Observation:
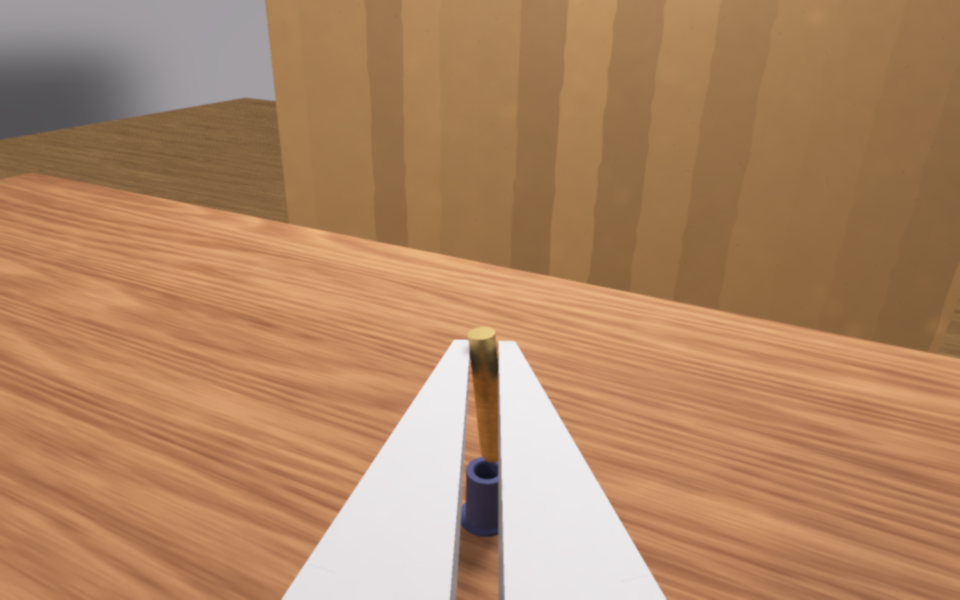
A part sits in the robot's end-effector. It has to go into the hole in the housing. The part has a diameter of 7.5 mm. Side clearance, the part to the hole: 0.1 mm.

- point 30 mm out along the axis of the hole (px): (489, 385)

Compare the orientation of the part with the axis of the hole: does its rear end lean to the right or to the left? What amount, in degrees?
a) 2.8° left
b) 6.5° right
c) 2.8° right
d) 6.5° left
d

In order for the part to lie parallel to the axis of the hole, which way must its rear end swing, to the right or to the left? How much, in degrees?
right, 6.5°
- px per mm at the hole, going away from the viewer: 2.2
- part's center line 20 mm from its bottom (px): (488, 401)
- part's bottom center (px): (494, 459)

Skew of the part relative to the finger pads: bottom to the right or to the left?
right
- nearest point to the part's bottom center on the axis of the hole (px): (487, 450)

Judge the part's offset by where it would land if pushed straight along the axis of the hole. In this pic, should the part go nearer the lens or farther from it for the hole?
Farther

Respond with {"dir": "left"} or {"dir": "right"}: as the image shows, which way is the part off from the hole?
{"dir": "right"}

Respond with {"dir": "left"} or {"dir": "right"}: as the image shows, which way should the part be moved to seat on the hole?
{"dir": "left"}
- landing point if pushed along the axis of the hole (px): (493, 479)
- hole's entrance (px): (486, 469)
